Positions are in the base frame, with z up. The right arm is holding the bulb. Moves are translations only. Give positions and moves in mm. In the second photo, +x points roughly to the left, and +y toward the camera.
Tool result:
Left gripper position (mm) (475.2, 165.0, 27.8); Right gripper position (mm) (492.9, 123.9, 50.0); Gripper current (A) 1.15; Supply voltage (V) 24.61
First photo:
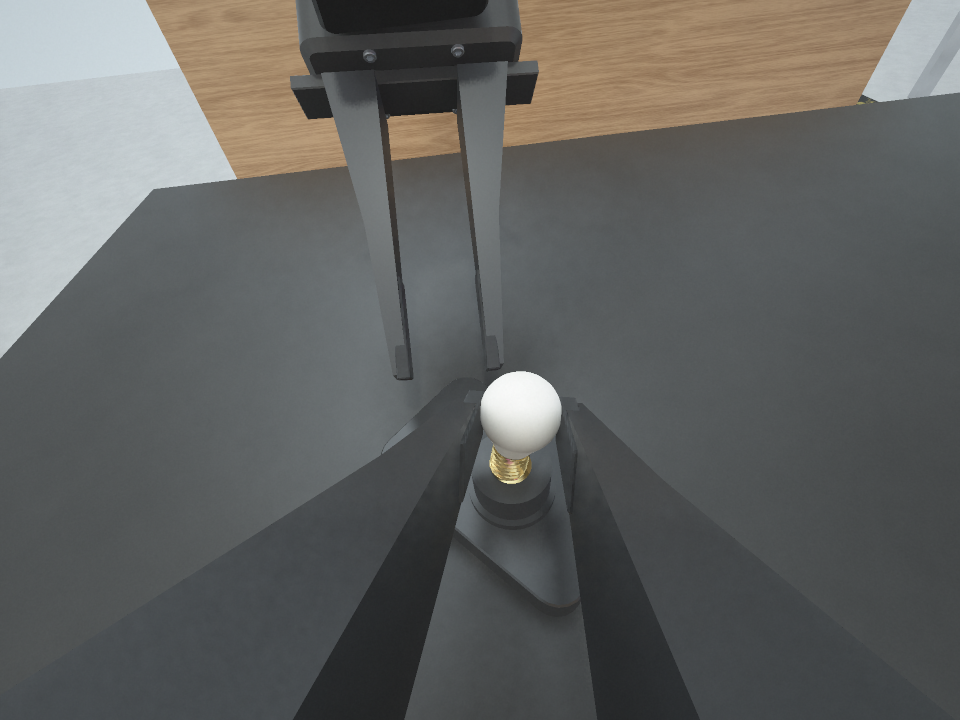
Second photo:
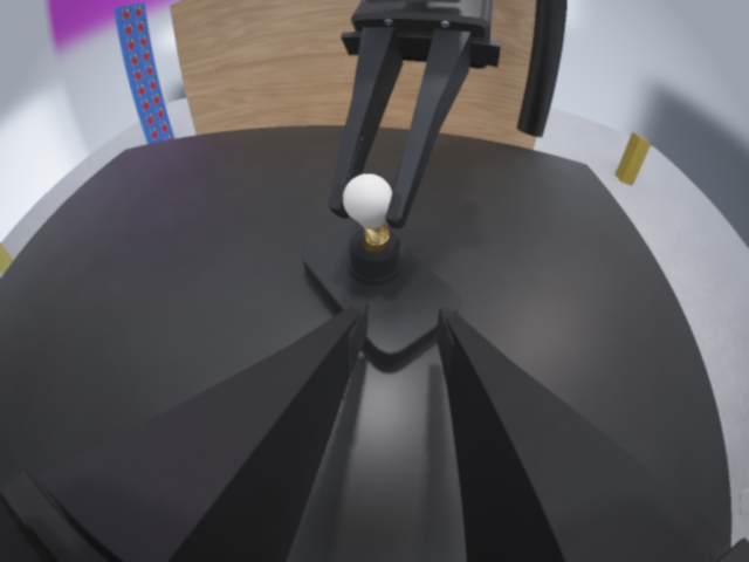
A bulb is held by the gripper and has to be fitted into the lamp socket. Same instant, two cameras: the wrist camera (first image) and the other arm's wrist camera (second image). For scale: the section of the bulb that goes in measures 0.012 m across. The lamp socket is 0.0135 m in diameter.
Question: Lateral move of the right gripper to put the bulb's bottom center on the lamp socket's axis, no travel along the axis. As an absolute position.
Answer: (494.4, 125.4, 50.0)
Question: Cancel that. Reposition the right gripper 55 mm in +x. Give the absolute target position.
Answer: (547.9, 123.9, 50.0)
